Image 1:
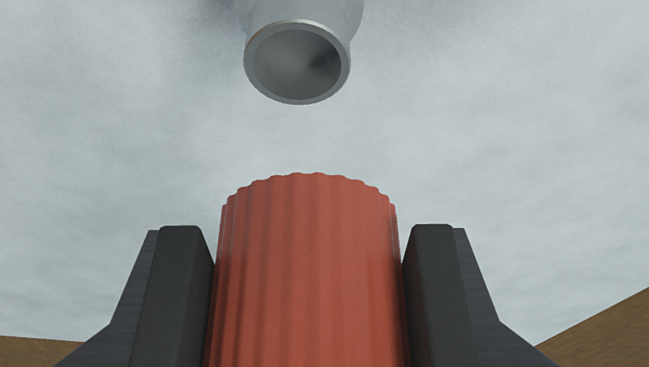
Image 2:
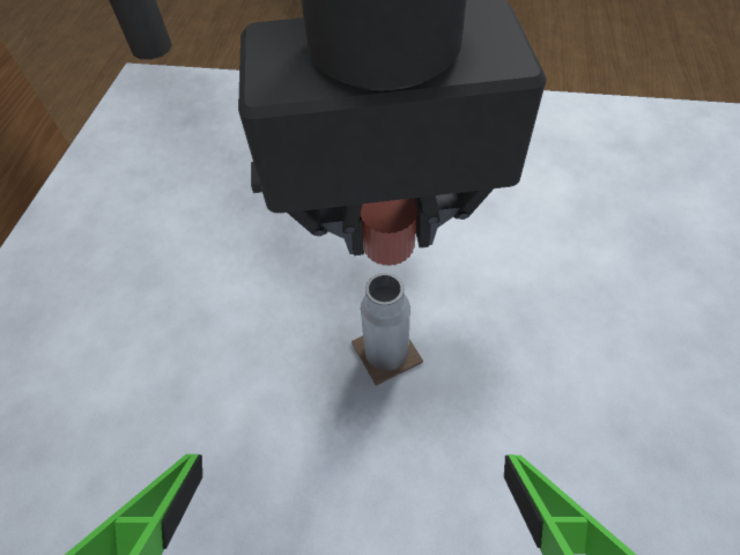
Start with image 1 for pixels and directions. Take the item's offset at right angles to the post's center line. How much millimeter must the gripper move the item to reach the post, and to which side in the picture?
3.1 mm to the left
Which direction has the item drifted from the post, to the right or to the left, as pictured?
It has drifted to the right.
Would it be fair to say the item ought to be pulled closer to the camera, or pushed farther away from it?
pushed
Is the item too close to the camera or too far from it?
Too close
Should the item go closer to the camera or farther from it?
Farther
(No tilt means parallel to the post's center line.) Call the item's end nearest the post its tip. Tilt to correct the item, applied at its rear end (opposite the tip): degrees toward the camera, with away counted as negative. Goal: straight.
4°
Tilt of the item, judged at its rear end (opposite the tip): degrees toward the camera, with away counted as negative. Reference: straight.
-4°
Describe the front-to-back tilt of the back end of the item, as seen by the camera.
Leaning away from the camera
